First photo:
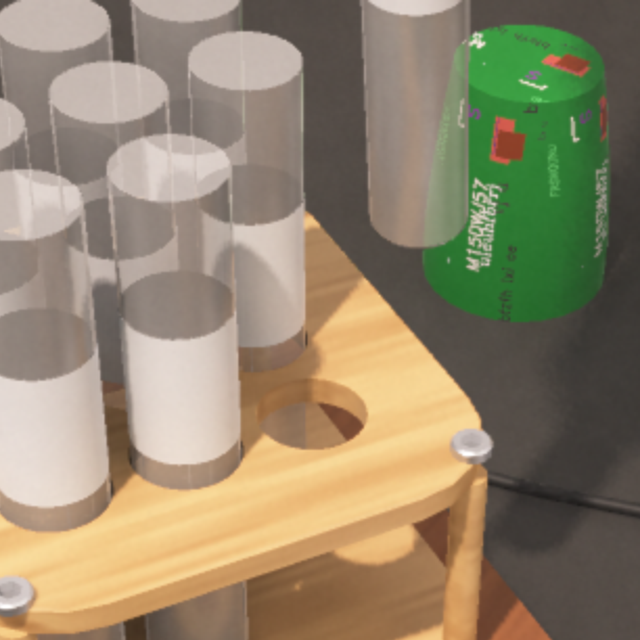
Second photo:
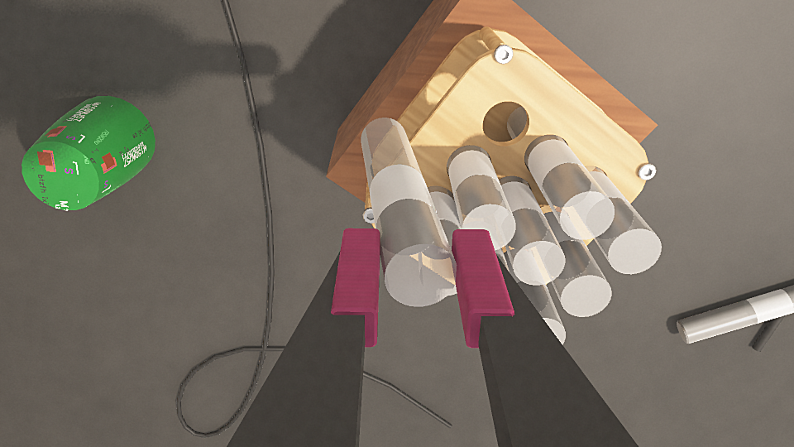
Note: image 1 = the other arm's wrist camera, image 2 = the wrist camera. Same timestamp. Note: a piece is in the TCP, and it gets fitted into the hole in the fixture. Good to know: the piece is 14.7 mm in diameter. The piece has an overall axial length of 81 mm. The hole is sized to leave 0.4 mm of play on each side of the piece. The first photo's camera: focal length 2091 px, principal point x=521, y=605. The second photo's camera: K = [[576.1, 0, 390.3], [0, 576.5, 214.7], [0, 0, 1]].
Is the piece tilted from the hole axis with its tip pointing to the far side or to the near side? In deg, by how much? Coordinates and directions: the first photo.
far side, 5°

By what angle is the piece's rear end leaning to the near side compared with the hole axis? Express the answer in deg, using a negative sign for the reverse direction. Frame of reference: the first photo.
5

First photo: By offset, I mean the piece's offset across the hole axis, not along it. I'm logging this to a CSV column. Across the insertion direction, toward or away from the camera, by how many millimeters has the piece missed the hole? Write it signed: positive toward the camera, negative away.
-37.7

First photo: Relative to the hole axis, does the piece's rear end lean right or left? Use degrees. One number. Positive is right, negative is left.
-3
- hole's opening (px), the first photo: x=311, y=413
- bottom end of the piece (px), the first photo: x=418, y=220
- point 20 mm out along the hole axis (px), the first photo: x=311, y=295
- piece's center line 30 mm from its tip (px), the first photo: x=416, y=49
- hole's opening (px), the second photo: x=505, y=124
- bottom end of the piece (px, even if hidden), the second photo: x=383, y=138
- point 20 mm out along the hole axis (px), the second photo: x=517, y=145
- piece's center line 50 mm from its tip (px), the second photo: x=402, y=206
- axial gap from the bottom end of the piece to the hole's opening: 6.8 mm
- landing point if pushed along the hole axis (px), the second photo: x=383, y=131
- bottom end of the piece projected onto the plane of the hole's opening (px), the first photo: x=417, y=257
